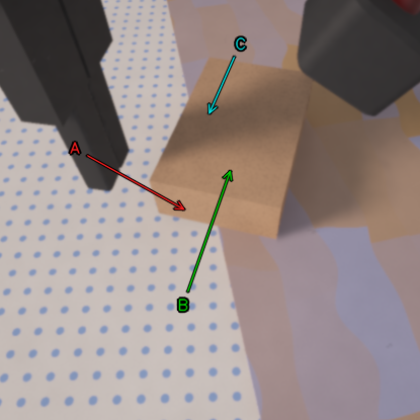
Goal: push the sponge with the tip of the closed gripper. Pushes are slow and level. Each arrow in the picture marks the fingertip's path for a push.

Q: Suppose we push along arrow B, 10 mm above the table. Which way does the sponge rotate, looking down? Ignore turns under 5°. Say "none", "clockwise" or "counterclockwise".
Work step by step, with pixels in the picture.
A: The push goes from (187, 291) to (230, 171).
In the picture, it goes mostly up.
The center of mass is at (239, 140).
The push's line passes through the center of mass.
Pushing up, through the center of mass, slides it with almost no turn.
Answer: none
